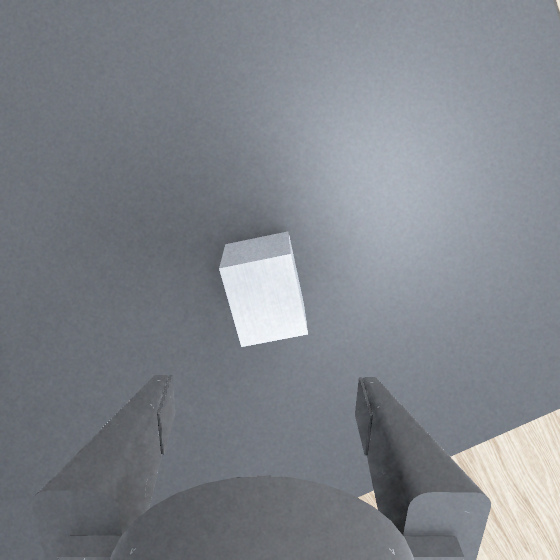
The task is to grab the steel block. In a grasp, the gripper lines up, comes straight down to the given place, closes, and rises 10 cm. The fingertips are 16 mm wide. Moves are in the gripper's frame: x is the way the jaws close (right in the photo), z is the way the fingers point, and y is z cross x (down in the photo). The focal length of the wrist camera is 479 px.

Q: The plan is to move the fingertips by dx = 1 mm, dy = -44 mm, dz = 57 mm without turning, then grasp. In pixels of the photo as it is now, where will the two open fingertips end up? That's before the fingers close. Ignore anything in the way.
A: (194, 216) and (345, 219)

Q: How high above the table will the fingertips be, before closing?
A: 21 mm

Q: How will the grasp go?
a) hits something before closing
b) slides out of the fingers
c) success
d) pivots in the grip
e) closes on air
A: e
